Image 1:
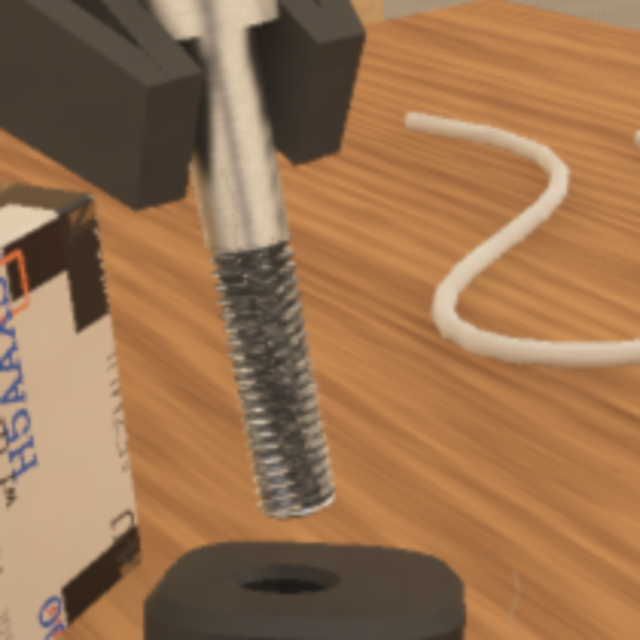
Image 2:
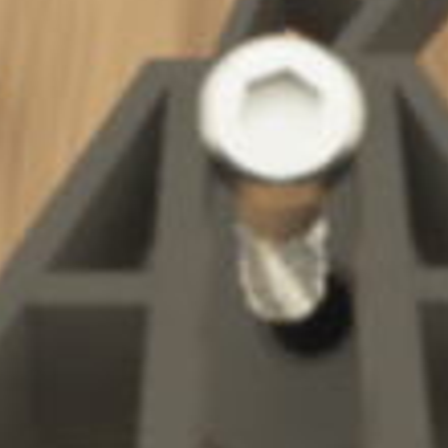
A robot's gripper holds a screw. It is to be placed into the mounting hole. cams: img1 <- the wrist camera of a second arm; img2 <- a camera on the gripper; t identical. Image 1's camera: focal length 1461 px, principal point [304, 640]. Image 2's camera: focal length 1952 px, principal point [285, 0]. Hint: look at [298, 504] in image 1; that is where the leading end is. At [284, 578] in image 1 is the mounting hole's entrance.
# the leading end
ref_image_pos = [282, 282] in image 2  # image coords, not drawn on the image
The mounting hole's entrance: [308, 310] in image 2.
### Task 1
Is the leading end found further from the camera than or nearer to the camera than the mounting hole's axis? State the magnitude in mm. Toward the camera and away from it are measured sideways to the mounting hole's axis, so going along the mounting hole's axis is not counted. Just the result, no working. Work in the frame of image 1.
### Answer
Nearer, 0.4 mm

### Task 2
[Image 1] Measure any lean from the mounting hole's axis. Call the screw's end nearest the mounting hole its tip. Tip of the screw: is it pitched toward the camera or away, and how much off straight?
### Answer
Away, 9°

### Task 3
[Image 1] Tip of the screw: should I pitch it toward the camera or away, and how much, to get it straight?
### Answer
Toward, 9°

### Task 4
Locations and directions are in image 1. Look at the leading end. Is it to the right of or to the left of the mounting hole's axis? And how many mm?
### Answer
Right, 0.9 mm

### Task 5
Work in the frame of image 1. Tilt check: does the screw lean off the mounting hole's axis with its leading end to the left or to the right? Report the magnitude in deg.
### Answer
Right, 11°

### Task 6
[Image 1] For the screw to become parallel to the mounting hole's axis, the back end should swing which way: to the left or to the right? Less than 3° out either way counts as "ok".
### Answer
Right
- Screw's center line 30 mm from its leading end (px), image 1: [218, 80]
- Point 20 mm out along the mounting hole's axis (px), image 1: [290, 308]
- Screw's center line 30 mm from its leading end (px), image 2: [281, 150]
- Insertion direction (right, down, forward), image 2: [0.26, 0.36, 0.90]
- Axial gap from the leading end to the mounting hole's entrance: 5.8 mm
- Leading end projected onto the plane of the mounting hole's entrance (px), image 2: [302, 299]
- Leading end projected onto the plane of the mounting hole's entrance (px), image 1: [296, 580]
